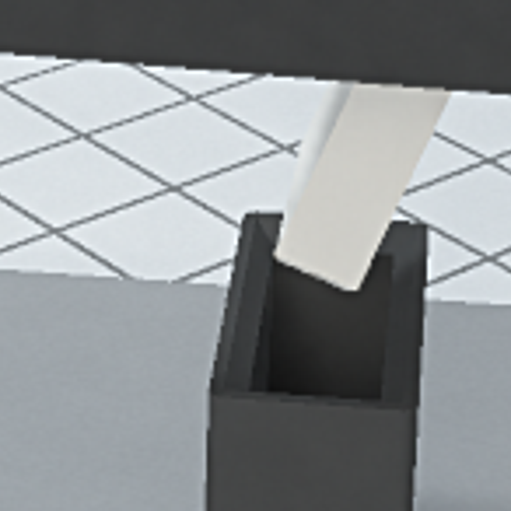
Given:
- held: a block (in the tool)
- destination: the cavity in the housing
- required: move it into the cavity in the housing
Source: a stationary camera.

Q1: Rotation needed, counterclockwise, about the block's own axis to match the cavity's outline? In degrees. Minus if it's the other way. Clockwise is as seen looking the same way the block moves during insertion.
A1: 2
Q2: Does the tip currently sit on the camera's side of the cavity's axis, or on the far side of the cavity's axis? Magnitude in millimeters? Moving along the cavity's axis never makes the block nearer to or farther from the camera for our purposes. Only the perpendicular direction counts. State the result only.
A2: Camera's side, 4.1 mm
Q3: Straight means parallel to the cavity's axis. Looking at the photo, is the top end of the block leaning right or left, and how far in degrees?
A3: Right, 21°
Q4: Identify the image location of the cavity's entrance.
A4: x=325, y=304
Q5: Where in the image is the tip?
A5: x=325, y=218
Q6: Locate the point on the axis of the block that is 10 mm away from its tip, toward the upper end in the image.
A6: x=369, y=125
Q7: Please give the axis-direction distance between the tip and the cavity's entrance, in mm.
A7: 10.9 mm
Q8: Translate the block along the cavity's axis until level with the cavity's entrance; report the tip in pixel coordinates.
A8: x=320, y=326
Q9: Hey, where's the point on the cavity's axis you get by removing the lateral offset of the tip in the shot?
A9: x=330, y=198
